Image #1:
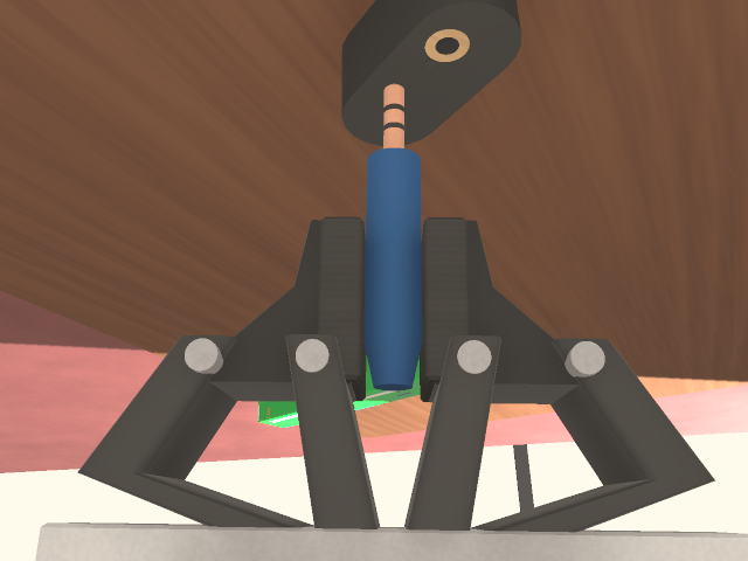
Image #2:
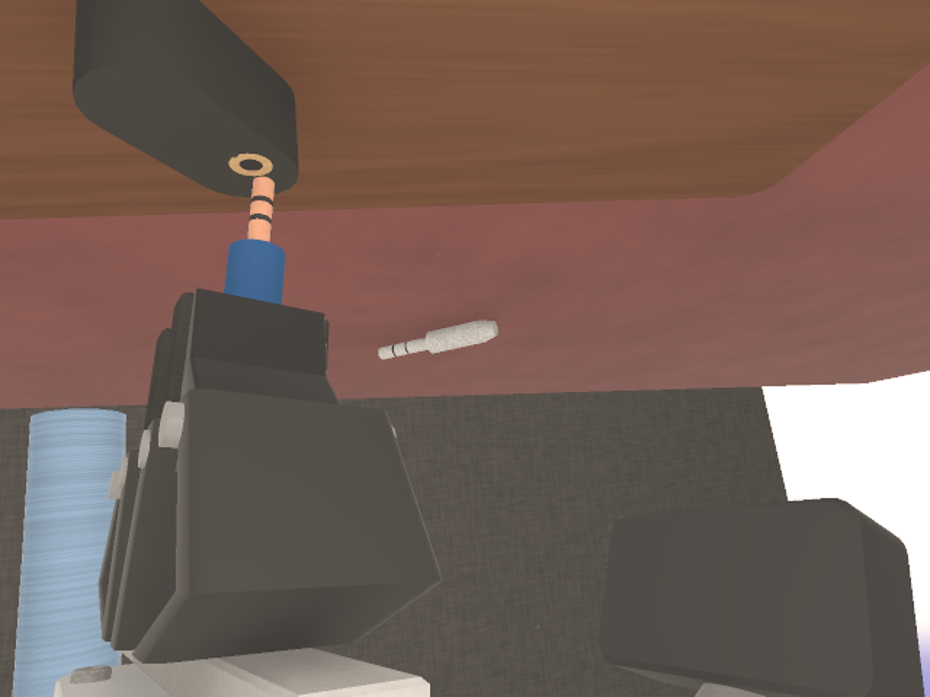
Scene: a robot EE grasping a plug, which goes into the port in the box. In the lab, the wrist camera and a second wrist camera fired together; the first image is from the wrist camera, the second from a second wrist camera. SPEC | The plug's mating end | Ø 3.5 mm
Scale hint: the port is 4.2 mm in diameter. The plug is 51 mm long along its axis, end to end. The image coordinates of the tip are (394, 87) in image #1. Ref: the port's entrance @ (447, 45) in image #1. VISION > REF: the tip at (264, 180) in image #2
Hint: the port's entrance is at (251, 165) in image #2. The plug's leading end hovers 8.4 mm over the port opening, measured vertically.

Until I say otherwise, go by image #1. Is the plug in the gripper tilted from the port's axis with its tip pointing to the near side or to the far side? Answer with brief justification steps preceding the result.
If it were straight, the plug would be seen about 49° from end-on
It's seen about 56° from end-on
Its rear end leans 56 - 49 = 7° to the far side, so its tip points to the near side
So: near side

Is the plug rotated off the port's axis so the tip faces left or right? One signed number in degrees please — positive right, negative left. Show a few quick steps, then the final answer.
Tip at (394, 87)
50 mm back along its center line: (392, 378)
If it were straight, that would be at (407, 366)
The difference has a component of 17.2 px left
At about 6.92 px/mm, that's 17.2 / 6.92 = 2.5 mm
Its rear end leans asin(2.5 / 50) = 3° that way, so its tip points right
So: 3

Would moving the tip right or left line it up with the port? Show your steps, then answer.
Tip at (394, 87), port at (447, 45)
Gap along the axis ≈ 8.4 mm
Pushed straight in, it lands at (392, 50)
Its miss has a component of 54.8 px left
Scale that way ≈ 5.71 px/mm
Offset = 54.8 / 5.71 = 9.6 mm
So: right
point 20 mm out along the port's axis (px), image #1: (455, 138)
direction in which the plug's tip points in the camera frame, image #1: [0.01, -0.95, 0.32]
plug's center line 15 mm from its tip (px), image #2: (256, 258)
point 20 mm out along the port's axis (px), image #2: (254, 263)
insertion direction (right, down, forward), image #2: [-0.11, -0.97, 0.23]
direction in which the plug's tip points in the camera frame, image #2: [-0.03, -0.94, 0.33]
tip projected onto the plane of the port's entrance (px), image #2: (262, 137)
